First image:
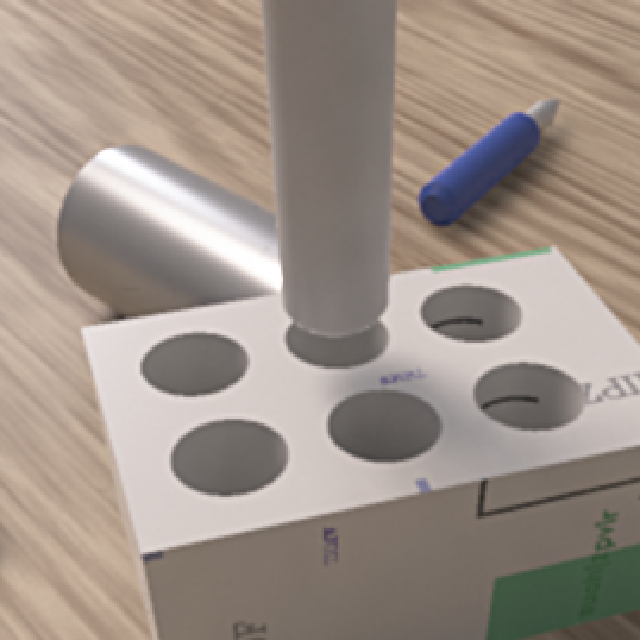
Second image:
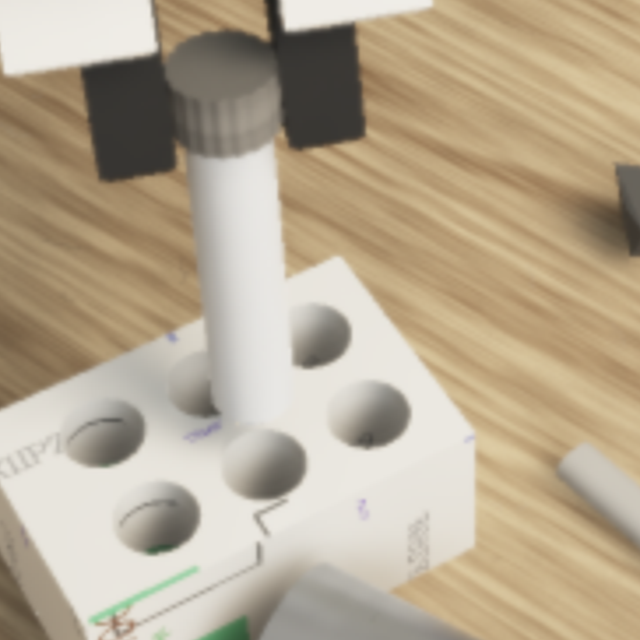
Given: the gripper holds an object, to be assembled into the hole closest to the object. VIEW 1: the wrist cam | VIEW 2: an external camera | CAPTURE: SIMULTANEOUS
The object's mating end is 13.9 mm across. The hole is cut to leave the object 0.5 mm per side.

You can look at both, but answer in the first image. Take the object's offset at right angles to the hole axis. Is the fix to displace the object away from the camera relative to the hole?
Yes

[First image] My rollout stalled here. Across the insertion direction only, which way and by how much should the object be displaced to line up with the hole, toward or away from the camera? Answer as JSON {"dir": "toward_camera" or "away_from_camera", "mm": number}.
{"dir": "away_from_camera", "mm": 7.0}

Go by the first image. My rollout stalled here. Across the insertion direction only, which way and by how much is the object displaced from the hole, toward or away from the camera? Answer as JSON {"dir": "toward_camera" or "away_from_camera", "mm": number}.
{"dir": "toward_camera", "mm": 7.0}

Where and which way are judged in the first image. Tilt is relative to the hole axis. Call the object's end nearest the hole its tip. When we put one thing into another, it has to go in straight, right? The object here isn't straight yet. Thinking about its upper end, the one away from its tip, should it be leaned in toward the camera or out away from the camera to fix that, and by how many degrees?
Out away from the camera, 6 degrees.
